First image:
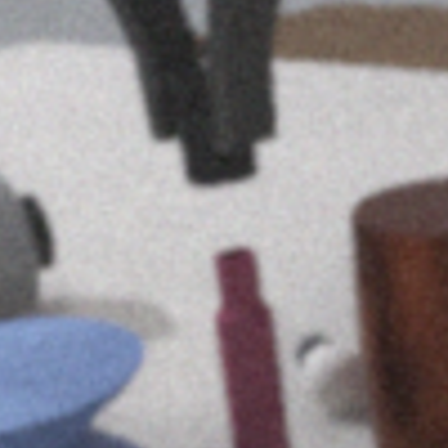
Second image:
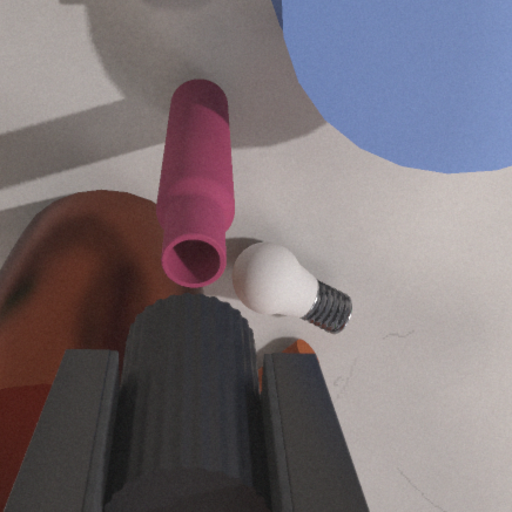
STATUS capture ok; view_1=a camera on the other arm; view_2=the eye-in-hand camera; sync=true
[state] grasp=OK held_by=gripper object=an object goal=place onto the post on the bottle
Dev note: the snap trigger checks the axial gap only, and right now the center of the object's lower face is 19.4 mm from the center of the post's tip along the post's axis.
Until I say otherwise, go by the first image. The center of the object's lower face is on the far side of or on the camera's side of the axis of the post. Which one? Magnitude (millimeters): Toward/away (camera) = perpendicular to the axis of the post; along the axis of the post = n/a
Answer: Camera's side, 0.3 mm
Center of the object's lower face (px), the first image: [222, 177]
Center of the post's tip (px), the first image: [234, 253]
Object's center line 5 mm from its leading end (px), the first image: [219, 156]
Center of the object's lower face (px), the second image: [190, 344]
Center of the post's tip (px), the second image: [193, 261]
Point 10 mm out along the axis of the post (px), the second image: [192, 302]
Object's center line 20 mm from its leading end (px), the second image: [188, 477]
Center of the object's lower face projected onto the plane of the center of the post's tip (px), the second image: [193, 259]
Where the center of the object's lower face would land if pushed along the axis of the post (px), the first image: [233, 254]
